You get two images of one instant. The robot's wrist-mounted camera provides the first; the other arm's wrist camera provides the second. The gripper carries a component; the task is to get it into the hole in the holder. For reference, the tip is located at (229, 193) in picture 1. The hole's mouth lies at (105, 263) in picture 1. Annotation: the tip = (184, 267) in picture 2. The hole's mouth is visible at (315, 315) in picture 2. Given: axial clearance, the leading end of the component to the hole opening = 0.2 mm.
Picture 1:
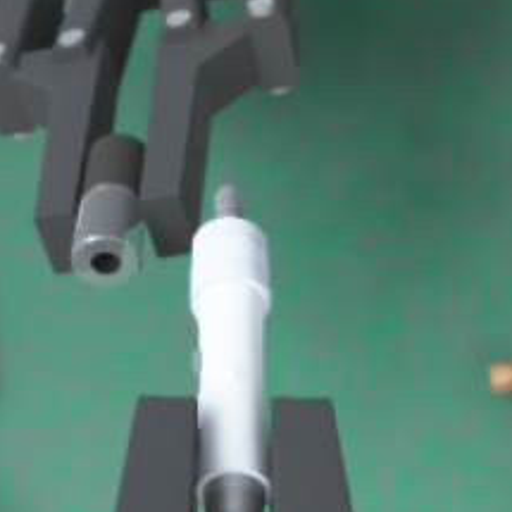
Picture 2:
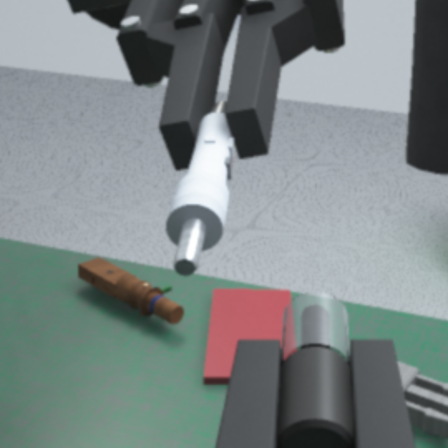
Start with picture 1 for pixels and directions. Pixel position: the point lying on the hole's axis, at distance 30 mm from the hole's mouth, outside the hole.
(80, 449)
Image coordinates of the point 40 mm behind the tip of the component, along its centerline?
(233, 454)
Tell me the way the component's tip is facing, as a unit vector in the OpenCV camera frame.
[-0.01, -0.51, 0.86]
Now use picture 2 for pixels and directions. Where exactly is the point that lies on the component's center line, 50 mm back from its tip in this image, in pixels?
(221, 116)
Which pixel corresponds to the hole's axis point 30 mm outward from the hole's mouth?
(315, 205)
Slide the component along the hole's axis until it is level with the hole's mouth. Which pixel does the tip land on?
(184, 268)
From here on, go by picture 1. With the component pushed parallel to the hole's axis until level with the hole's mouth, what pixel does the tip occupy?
(229, 193)
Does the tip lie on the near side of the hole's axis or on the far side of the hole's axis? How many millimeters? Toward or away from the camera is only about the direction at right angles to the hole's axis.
near side, 14 mm
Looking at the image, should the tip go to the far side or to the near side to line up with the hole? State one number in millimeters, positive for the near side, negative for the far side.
-14
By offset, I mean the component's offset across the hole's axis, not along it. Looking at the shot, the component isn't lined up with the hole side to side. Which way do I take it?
Left
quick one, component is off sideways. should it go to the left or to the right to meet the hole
to the left
